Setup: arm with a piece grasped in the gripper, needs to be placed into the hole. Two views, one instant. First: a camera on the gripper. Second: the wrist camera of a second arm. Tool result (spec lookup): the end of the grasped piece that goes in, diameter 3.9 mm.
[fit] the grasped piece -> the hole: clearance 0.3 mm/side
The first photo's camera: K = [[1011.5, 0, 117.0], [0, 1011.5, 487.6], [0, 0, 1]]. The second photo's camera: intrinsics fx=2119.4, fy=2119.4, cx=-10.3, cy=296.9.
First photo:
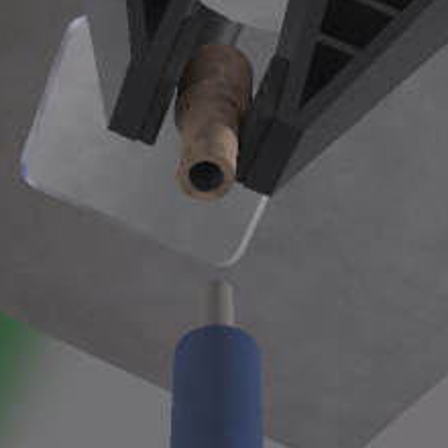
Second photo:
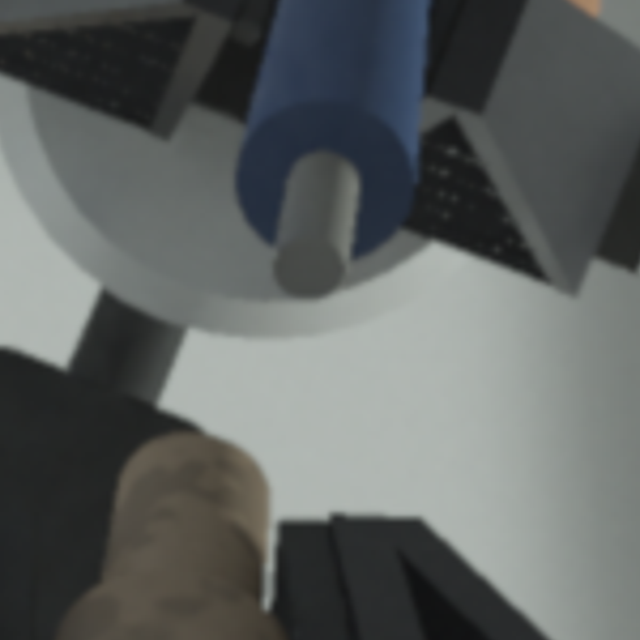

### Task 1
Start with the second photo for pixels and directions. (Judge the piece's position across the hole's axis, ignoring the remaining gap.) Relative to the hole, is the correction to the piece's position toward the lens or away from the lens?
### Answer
Away from the lens
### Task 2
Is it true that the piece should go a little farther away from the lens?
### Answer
Yes
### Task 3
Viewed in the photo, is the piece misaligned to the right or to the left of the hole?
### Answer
Right
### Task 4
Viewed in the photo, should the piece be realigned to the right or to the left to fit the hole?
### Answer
Left
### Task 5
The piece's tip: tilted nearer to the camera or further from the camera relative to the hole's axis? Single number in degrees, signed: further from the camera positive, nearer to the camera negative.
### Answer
-1
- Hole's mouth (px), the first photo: (205, 176)
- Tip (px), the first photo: (216, 291)
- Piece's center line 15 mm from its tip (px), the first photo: (216, 379)
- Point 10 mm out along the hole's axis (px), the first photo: (200, 226)
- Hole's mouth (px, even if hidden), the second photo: (194, 497)
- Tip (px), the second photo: (309, 268)
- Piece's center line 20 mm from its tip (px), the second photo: (333, 128)
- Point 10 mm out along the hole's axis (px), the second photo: (207, 394)
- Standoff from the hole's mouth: 13 mm
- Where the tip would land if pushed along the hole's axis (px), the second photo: (304, 389)
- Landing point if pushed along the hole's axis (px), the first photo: (222, 227)
